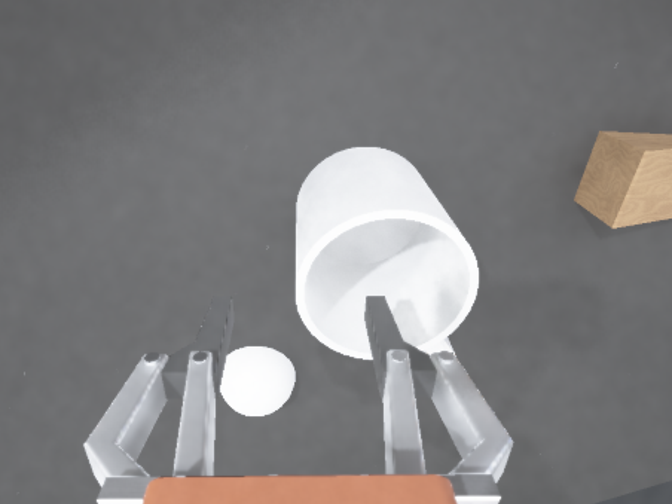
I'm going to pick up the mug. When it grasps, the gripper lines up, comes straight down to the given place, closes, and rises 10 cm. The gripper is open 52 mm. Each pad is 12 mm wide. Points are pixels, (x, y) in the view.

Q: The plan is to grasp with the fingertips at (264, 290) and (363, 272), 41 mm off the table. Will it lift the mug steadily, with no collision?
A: Yes
